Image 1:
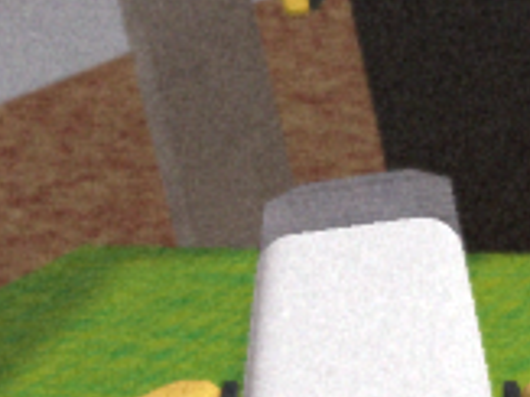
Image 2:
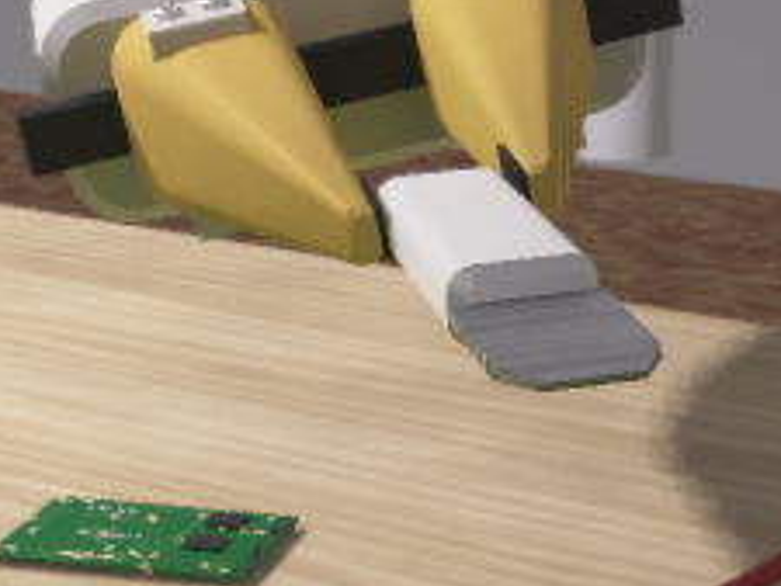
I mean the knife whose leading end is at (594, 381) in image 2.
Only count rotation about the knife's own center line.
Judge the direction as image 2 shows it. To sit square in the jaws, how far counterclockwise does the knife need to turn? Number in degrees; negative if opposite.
7.8

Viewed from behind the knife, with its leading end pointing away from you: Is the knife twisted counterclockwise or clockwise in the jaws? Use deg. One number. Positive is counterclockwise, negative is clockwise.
7.8

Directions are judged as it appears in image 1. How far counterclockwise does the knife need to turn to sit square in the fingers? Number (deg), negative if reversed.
-7.8
